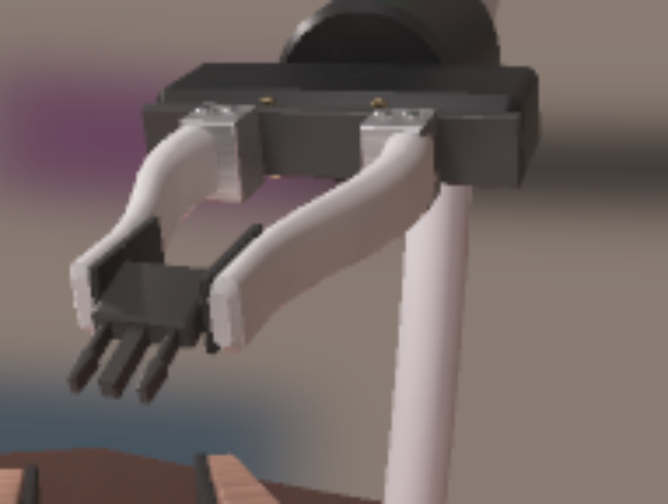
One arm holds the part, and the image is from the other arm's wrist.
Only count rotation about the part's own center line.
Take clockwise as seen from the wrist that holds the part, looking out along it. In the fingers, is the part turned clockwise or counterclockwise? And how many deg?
2.3° counterclockwise
